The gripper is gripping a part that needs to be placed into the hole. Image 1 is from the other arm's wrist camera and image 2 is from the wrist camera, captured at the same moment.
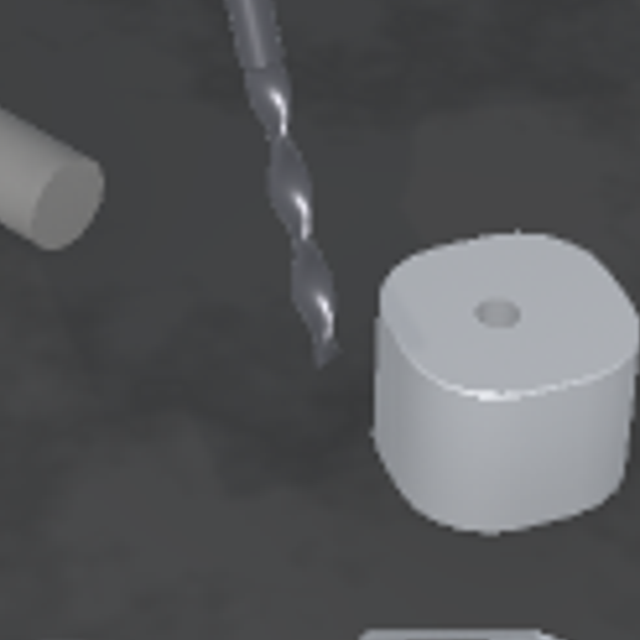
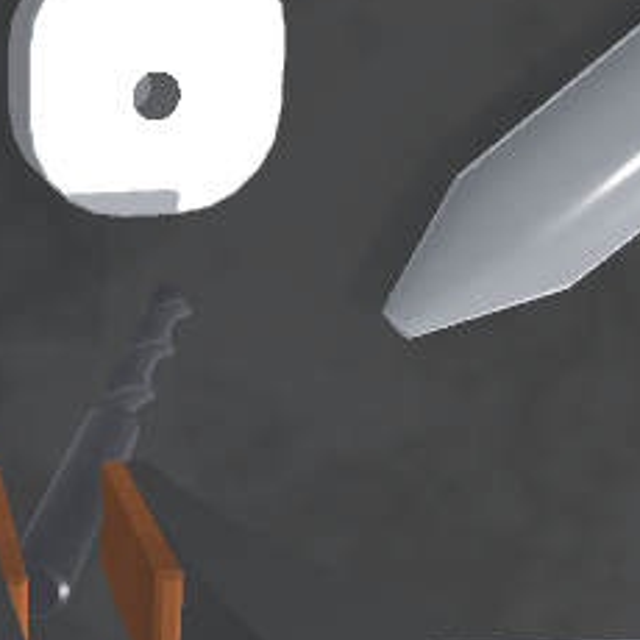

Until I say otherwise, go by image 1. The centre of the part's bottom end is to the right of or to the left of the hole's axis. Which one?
left
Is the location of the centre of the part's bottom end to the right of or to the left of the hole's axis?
left
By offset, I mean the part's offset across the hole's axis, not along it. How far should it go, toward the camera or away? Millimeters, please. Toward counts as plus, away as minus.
-13 mm
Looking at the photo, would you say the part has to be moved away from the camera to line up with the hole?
Yes
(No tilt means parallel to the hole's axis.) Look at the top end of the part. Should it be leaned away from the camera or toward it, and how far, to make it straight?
Toward the camera, 17 degrees
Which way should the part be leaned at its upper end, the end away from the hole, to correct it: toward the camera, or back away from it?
Toward the camera
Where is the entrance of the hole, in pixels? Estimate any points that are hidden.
(497, 313)
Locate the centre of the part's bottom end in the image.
(327, 356)
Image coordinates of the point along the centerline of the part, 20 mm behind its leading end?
(296, 215)
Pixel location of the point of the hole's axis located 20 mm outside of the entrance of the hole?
(507, 195)
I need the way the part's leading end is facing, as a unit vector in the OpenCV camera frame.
[0.21, 0.95, 0.24]
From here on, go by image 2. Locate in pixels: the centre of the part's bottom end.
(173, 299)
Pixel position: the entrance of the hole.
(156, 96)
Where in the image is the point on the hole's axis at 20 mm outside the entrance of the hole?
(194, 108)
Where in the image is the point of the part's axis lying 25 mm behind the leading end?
(139, 370)
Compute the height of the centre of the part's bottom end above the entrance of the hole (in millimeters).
2
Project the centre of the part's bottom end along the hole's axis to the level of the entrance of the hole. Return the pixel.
(170, 296)
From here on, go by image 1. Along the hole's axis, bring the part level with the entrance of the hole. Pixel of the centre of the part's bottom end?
(326, 366)
